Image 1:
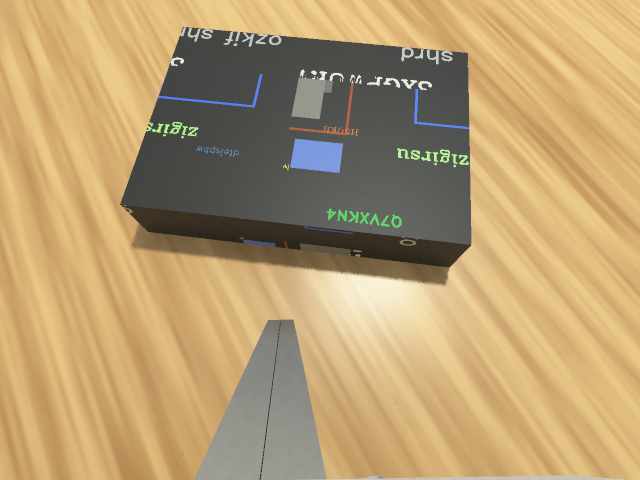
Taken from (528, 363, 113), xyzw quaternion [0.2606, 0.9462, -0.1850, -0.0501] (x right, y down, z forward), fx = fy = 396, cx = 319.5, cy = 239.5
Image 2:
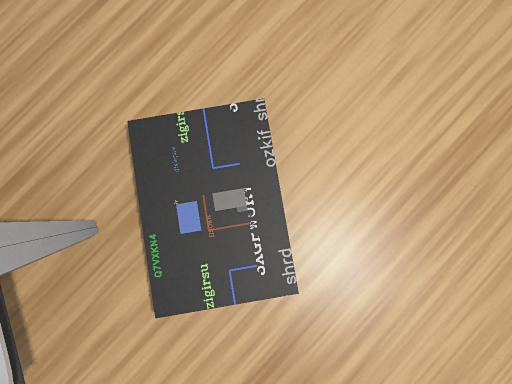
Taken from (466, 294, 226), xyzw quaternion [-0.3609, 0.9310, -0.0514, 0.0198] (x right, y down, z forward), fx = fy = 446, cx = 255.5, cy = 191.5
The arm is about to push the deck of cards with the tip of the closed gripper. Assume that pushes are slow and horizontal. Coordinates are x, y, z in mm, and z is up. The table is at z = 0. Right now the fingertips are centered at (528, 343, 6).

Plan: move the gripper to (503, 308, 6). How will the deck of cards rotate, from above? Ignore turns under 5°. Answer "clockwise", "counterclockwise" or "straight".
straight

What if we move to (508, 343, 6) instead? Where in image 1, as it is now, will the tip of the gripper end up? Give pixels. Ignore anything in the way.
(346, 294)

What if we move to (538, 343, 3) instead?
(253, 352)

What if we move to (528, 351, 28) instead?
(292, 350)

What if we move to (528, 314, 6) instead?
(233, 244)
